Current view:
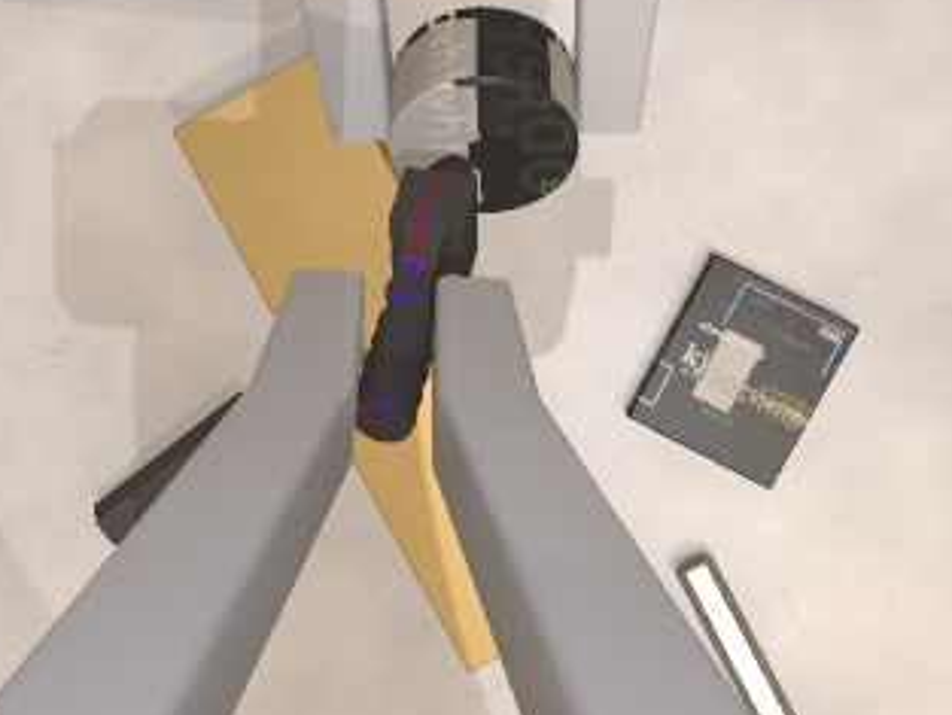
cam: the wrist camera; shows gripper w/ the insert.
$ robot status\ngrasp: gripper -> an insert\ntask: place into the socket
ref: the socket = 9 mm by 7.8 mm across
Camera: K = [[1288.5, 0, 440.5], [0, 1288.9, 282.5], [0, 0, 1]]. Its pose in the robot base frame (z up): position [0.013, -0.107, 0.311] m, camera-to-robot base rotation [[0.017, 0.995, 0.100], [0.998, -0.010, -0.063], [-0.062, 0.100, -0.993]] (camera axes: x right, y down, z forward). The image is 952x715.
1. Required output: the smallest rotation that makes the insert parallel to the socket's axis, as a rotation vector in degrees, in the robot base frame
[-7, 3, 7]
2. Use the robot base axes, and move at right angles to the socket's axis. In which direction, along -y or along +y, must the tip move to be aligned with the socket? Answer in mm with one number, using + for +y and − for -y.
+6
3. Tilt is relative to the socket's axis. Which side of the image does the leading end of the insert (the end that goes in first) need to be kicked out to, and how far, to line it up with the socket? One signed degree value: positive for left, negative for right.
10.4°
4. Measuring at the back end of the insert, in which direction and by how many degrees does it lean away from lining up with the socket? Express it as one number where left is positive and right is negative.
+10.4°
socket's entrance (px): [494, 154]
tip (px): [455, 164]
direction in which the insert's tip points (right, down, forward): [0.20, -0.73, 0.65]
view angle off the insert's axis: 44.1°
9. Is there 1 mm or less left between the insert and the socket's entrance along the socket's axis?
yes
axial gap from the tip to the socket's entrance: 1 mm
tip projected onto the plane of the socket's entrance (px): [455, 161]
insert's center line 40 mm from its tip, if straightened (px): [451, 385]
